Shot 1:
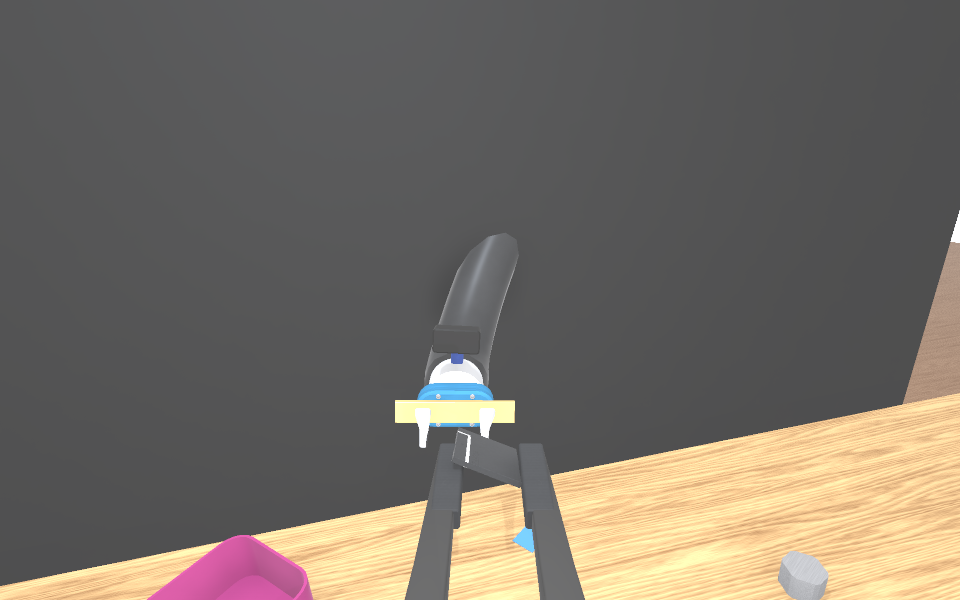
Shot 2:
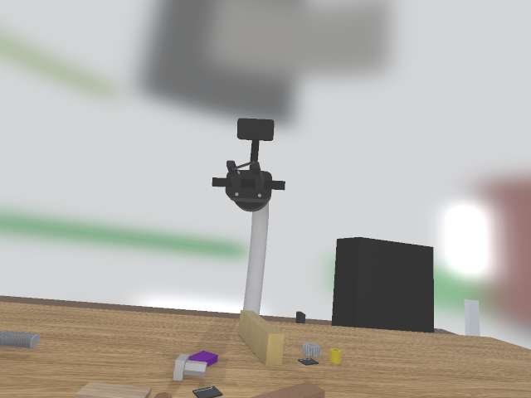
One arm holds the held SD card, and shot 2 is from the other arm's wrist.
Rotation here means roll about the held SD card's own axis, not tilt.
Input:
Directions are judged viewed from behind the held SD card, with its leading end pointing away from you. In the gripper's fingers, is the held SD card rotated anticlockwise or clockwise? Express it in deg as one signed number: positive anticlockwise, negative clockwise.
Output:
-21
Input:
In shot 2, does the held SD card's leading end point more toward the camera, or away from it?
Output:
Toward
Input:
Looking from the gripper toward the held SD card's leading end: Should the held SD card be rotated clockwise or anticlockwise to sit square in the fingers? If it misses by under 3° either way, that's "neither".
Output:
Anticlockwise
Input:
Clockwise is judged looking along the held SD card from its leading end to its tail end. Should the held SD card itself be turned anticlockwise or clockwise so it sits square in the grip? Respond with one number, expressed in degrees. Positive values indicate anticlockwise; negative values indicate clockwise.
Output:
-21
